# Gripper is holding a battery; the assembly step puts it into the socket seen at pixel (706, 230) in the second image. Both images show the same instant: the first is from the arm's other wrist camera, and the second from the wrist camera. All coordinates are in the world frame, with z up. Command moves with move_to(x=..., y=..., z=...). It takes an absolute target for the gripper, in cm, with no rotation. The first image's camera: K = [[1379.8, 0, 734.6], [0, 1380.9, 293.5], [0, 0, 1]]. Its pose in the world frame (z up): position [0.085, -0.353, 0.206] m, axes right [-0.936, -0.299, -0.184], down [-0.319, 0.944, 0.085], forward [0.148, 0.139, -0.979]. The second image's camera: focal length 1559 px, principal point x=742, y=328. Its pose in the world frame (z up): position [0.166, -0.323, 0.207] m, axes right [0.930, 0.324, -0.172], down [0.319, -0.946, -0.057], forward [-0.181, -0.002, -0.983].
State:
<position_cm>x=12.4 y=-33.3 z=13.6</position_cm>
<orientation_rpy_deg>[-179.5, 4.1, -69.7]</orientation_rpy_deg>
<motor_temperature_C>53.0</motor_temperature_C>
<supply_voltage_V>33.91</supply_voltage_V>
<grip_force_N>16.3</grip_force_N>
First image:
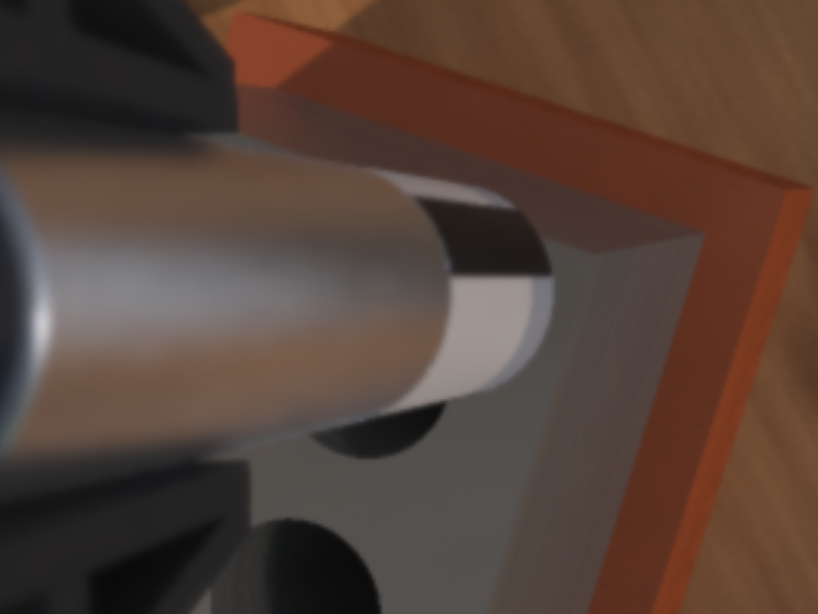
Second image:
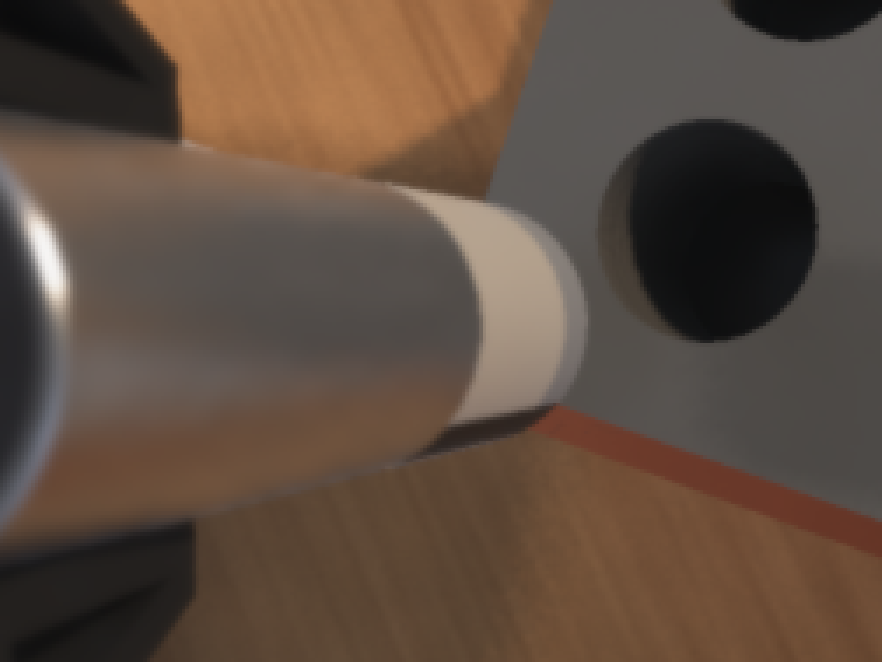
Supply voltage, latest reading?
33.91 V
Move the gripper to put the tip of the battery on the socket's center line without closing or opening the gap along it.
move_to(x=13.6, y=-32.0, z=13.6)
